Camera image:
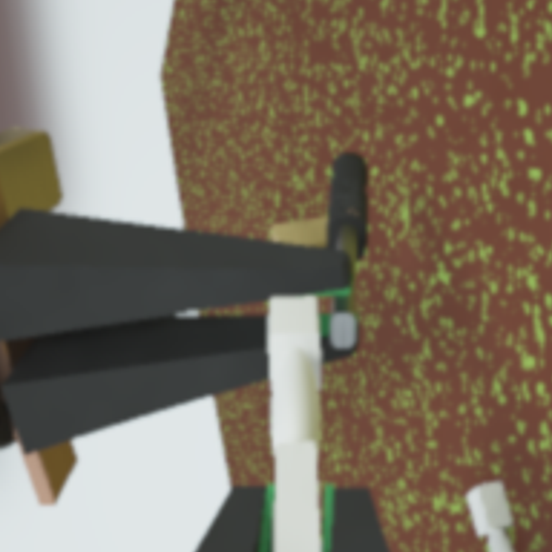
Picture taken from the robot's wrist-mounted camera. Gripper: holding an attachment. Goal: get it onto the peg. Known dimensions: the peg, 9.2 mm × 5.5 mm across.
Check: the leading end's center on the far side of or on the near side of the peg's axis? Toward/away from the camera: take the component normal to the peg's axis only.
Near side
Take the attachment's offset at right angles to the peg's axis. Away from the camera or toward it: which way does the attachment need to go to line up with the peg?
away
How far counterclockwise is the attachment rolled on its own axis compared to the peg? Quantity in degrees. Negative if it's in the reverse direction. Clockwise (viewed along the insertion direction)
1
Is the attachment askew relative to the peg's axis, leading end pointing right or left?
Left
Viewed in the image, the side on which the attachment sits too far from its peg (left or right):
Left
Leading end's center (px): x=294, y=324
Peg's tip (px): x=342, y=330
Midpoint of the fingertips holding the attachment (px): x=301, y=505
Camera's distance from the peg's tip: 22.5 cm
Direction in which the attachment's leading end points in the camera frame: [-0.06, -0.58, 0.82]
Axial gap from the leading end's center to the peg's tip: 3.3 mm
